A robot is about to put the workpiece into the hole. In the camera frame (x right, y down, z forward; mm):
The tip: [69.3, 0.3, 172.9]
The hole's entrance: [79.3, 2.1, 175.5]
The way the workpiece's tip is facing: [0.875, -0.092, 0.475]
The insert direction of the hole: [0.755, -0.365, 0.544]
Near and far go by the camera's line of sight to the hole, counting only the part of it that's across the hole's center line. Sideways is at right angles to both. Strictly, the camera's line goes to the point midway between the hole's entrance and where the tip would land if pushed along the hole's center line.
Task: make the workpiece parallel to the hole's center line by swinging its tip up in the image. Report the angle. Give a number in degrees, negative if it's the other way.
17
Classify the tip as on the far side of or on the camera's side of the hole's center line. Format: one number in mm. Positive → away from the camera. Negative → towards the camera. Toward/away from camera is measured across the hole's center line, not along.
0.4
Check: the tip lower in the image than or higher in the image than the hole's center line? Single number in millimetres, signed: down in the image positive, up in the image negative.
-6.4
